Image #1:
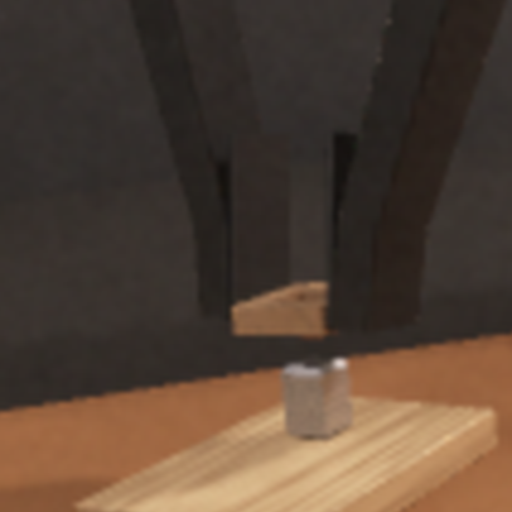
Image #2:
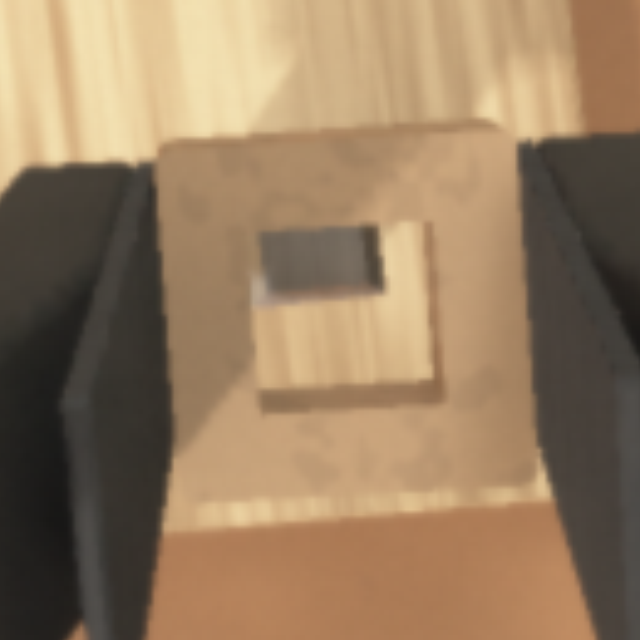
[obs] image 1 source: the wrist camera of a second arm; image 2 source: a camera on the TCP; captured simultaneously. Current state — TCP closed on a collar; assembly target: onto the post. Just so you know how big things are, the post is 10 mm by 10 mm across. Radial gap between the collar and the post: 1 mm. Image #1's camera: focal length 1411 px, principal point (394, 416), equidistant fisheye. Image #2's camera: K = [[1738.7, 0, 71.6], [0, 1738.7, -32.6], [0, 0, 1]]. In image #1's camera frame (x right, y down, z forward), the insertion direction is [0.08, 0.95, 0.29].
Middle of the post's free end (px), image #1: (313, 362)
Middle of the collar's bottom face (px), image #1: (311, 322)
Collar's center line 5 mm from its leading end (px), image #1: (308, 299)
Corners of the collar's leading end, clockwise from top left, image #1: (233, 335), (301, 309), (389, 309), (323, 336)
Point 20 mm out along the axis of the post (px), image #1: (304, 267)
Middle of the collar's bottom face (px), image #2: (338, 297)
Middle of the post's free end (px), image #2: (310, 238)
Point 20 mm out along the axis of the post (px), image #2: (315, 305)
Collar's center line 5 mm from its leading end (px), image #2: (345, 315)
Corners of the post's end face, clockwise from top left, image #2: (252, 193), (355, 182), (368, 283), (265, 294)
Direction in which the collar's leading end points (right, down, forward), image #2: [0.06, -0.04, 1.00]
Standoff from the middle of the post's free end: 7.8 mm
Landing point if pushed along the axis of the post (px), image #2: (334, 271)
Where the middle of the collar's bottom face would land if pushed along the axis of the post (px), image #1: (315, 358)
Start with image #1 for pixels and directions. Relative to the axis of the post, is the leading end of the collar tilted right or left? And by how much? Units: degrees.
2.8° right
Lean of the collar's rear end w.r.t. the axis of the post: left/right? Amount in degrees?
2.8° left
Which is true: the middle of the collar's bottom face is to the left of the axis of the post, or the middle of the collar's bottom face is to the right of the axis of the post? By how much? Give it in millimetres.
0.3 mm right
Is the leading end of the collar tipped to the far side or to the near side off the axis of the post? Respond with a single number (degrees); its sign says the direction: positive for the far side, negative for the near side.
-1.8
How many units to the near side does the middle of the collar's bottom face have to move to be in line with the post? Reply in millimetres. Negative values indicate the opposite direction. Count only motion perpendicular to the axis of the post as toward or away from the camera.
2.9
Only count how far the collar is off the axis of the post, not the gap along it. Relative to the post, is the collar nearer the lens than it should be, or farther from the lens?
Farther
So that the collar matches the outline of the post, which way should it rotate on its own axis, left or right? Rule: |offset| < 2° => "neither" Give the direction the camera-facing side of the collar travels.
Right
